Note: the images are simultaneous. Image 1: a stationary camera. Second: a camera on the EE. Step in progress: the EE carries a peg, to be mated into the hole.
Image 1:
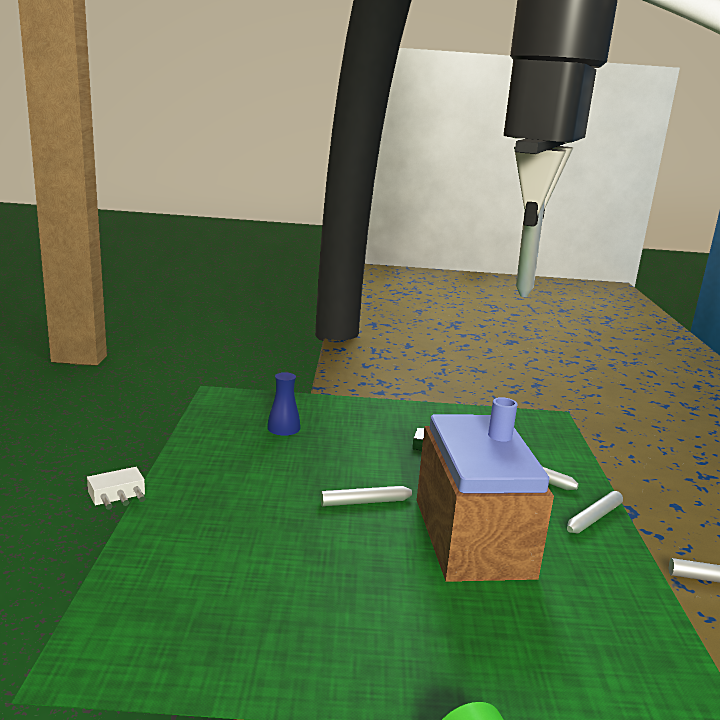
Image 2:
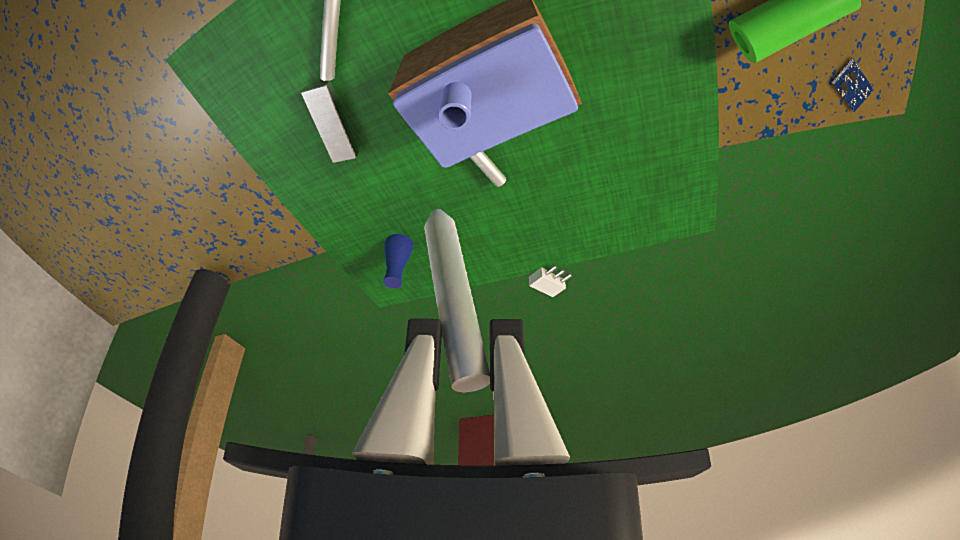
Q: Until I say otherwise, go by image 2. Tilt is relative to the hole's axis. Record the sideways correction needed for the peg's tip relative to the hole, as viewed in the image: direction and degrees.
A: Right, 11.6°
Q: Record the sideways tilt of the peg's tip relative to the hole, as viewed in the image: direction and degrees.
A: Left, 11.6°
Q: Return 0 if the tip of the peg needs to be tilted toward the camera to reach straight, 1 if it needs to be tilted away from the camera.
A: 0
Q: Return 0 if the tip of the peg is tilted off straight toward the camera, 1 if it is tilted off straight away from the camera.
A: 1
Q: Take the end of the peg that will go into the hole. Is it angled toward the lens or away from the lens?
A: Away from the lens
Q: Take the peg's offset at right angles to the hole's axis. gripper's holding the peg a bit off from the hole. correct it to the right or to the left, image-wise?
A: to the right
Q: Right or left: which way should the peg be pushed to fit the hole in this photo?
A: It should be pushed to the right.
